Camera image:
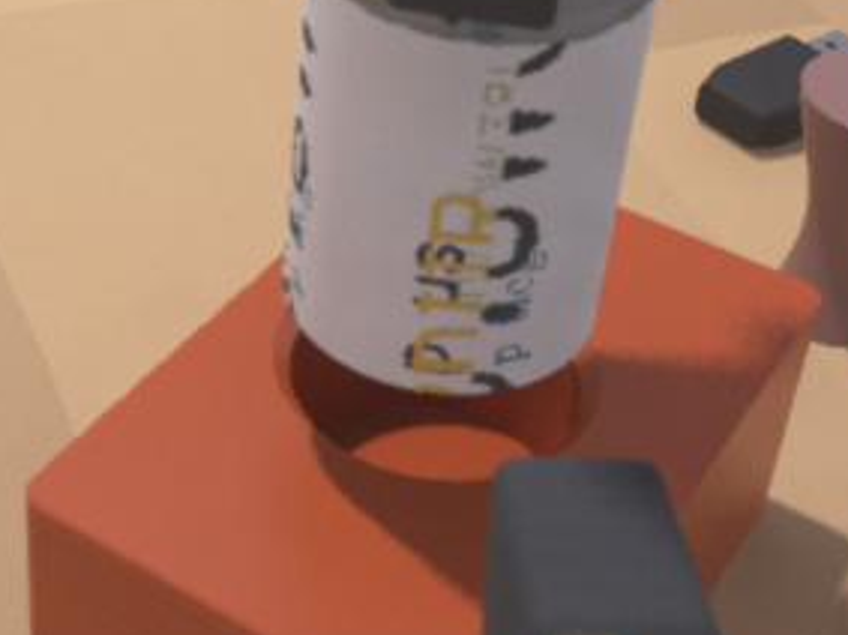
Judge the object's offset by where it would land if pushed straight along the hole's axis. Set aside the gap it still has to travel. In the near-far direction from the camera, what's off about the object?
It's too near the camera.

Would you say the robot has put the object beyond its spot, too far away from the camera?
No

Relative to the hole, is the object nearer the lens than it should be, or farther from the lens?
Nearer

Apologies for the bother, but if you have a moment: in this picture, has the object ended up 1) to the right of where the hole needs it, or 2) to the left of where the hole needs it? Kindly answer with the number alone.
2

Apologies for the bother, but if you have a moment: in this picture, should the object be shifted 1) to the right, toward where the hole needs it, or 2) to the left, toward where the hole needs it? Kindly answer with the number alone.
1
